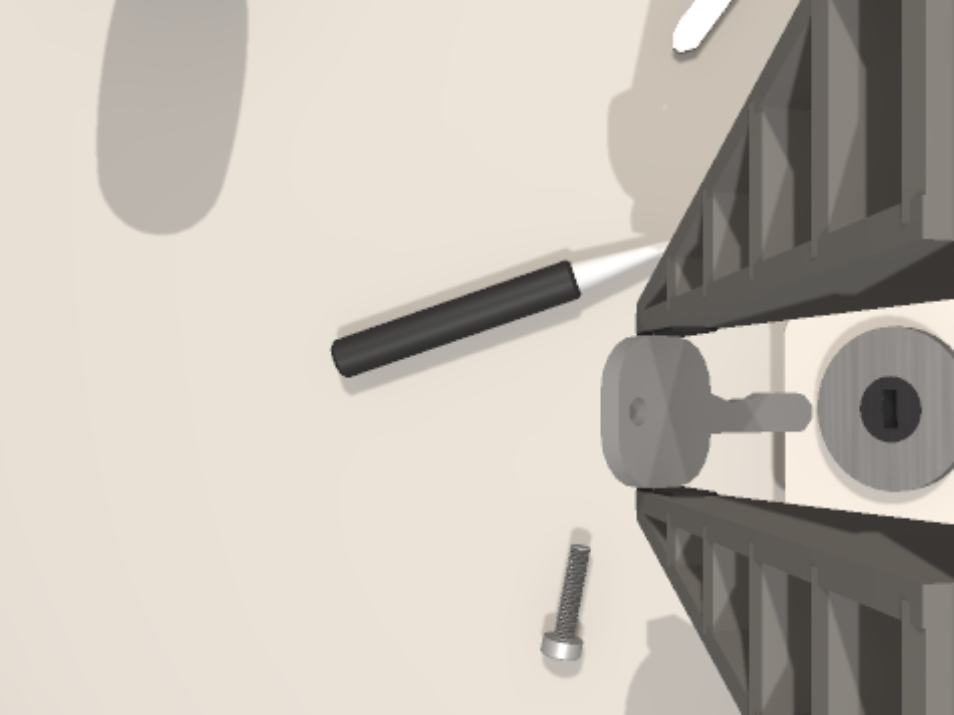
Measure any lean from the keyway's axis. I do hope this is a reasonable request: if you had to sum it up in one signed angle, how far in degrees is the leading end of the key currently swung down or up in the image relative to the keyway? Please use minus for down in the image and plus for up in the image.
-2°
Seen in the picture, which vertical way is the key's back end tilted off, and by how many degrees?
Up, 2°
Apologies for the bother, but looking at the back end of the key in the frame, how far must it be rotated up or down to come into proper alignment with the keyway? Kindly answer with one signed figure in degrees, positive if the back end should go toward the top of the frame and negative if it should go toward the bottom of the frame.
-2°
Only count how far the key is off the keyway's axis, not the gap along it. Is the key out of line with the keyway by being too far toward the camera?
No
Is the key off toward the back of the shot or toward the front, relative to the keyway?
Toward the back
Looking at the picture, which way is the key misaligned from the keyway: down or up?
Up
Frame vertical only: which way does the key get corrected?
Toward the bottom
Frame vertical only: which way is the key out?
Toward the top
